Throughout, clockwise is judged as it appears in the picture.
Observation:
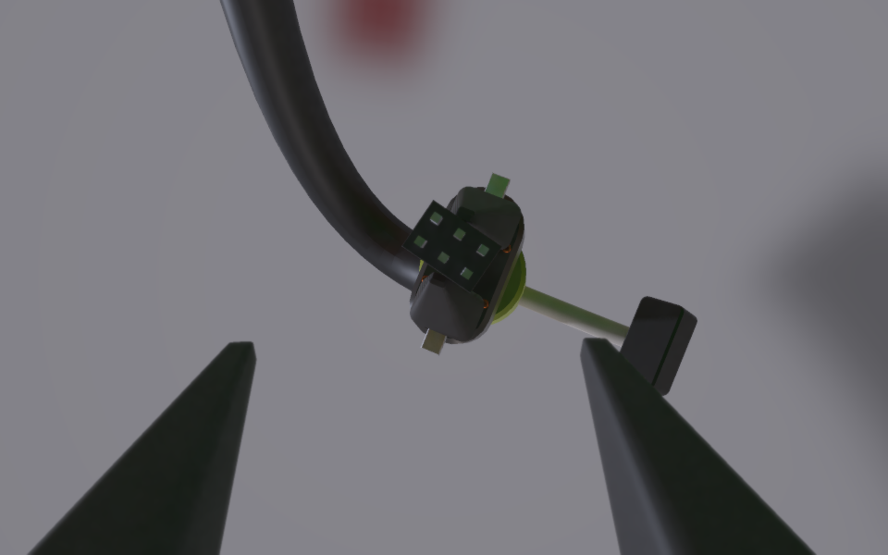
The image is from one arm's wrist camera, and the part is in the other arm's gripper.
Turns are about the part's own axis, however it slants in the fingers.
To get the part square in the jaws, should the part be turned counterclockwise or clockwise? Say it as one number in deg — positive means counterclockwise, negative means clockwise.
12
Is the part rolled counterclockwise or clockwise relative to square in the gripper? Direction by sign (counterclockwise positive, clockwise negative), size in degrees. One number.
-12
